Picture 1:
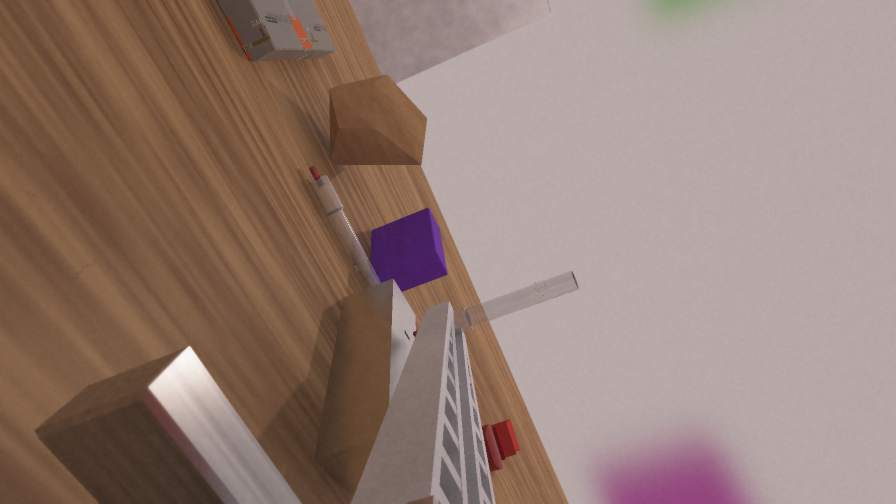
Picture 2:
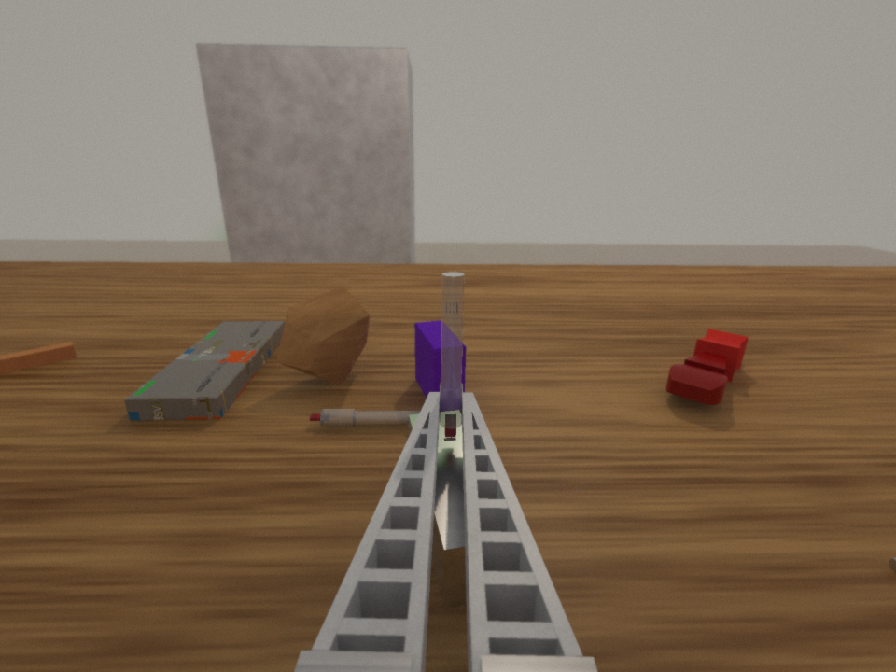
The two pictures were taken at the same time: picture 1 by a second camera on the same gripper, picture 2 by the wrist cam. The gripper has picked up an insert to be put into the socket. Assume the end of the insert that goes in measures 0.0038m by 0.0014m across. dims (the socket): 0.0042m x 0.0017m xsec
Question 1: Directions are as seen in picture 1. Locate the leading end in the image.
(415, 337)
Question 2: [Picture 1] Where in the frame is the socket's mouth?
(407, 335)
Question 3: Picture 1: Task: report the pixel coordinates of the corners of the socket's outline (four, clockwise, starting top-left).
(404, 329), (409, 337), (409, 341), (404, 333)
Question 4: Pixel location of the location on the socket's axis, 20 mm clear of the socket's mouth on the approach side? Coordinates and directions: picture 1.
(459, 316)
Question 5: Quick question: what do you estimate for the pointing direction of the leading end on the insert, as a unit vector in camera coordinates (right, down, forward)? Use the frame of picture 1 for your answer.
[-0.92, 0.35, 0.15]
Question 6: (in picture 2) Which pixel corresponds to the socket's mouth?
(450, 439)
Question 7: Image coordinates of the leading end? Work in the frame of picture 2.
(450, 436)
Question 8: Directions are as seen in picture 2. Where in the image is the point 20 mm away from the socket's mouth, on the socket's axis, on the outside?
(451, 389)
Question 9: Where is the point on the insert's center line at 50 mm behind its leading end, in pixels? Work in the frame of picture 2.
(452, 298)
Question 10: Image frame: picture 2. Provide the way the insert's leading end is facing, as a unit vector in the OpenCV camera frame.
[-0.01, 0.93, 0.36]
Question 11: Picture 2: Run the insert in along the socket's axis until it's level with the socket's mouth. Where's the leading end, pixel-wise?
(450, 443)
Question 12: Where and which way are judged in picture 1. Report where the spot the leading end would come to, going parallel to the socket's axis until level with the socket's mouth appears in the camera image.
(406, 340)
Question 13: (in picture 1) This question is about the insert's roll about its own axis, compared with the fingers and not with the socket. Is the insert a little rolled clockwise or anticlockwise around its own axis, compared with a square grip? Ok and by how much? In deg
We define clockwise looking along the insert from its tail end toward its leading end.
Can't tell exactly from this view: somewhere between 3 degrees clockwise and 30 degrees anticlockwise. A closer look or another angle would help.
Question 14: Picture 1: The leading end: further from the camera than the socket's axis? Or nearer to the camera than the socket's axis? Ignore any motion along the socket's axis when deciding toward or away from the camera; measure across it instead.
nearer
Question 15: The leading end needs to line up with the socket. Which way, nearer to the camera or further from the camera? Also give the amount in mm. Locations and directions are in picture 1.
further, 3 mm
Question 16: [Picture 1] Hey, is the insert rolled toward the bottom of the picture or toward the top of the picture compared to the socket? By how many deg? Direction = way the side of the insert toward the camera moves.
Hard to tell from this view: somewhere between 20 degrees up and 13 degrees down. I'd look again from closer, or from another side.
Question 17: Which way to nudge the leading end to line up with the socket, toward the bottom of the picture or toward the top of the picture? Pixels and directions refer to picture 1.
up
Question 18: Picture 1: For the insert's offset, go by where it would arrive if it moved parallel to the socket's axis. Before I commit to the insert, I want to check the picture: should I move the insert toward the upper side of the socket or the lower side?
Move it toward the upper side in the picture.
